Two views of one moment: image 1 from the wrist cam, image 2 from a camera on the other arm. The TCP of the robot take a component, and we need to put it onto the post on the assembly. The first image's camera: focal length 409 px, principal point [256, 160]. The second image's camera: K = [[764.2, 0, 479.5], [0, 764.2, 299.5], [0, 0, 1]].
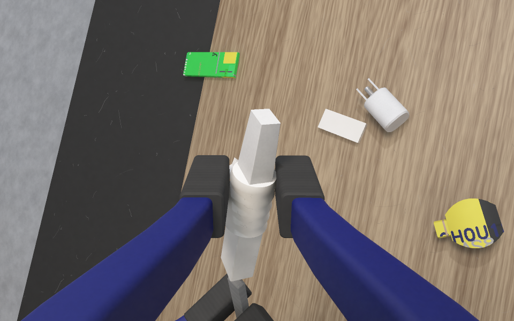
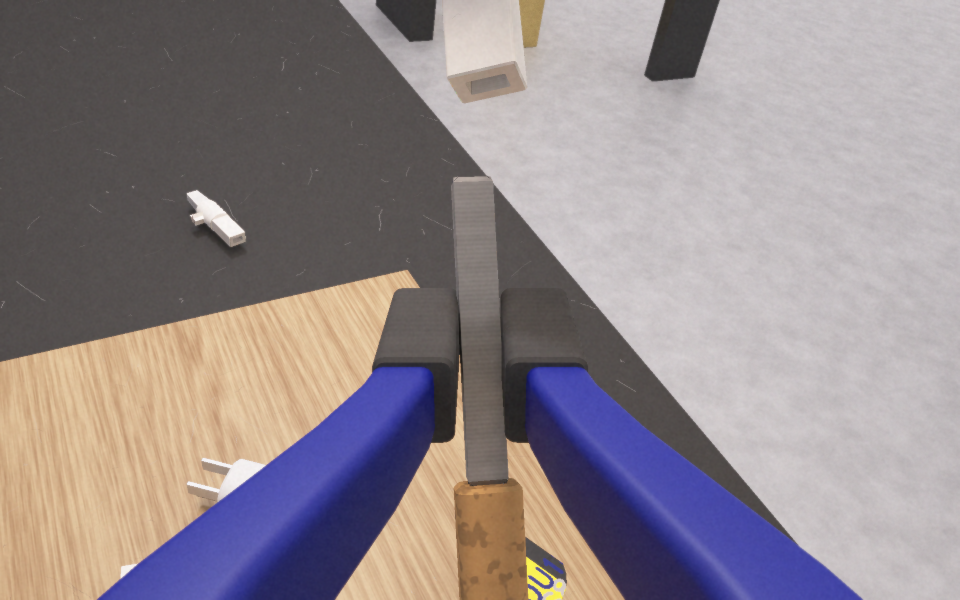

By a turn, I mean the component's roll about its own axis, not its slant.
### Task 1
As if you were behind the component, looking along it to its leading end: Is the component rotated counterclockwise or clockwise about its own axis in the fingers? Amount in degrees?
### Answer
21° counterclockwise
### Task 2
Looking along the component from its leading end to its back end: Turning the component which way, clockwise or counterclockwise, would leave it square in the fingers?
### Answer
counterclockwise
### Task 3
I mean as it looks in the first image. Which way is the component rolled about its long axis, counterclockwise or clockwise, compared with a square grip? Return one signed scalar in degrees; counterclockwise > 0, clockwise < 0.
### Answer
21
